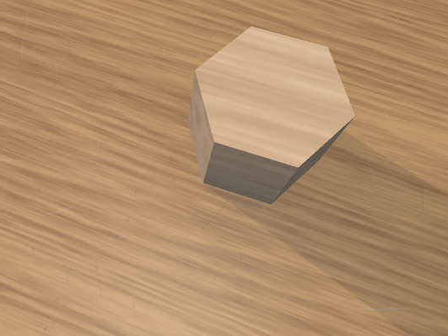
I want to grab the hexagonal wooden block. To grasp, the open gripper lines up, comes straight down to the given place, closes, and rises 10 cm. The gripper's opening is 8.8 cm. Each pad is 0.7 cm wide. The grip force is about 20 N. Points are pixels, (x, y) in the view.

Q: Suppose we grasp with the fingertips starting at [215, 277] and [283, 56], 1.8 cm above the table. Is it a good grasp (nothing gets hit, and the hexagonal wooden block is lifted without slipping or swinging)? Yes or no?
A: Yes
